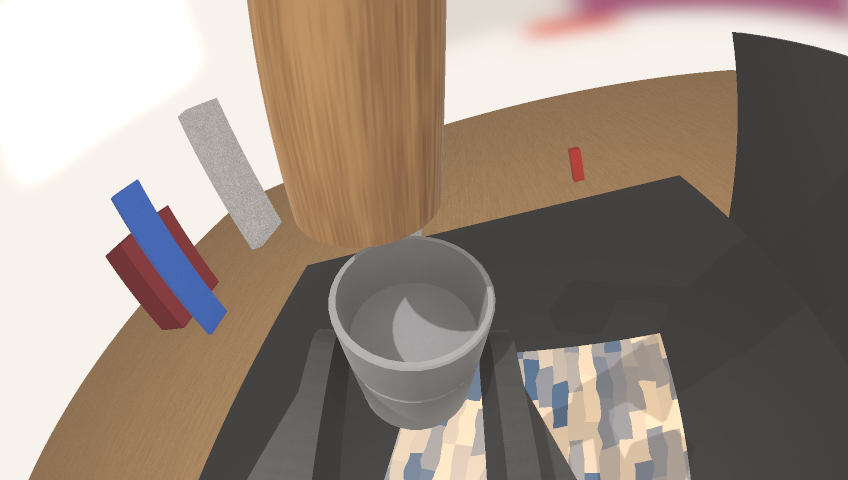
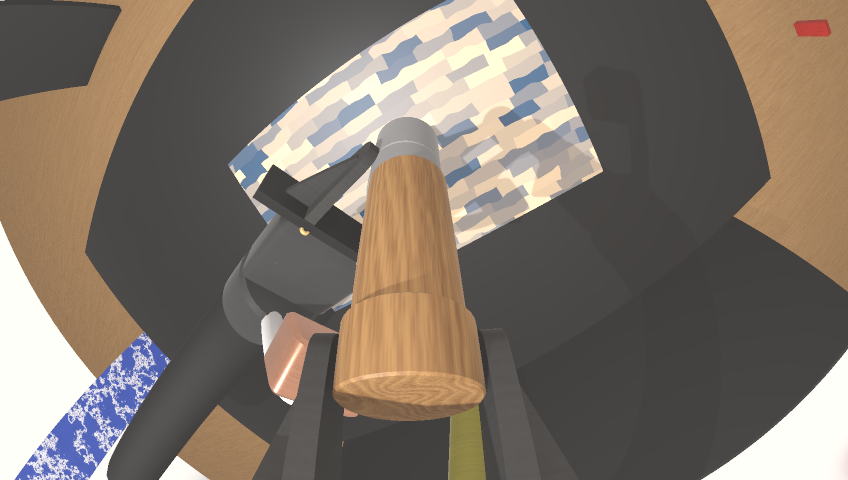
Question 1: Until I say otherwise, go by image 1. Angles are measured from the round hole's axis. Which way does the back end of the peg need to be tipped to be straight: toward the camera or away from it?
The back end needs to be tipped toward the camera.

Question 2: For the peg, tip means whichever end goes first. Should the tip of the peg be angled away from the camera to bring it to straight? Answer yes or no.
yes

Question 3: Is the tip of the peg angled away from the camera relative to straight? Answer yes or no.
no

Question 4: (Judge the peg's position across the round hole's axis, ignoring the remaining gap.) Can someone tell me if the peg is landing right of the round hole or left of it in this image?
It's landing left of it.

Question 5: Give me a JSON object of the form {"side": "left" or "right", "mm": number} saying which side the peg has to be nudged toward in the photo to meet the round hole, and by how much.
{"side": "right", "mm": 6.1}

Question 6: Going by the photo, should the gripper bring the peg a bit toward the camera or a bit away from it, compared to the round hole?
A bit toward the camera, 11.2 mm.

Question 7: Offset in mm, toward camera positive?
-11.2 mm

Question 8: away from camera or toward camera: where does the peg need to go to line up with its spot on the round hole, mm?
toward camera, 11.2 mm
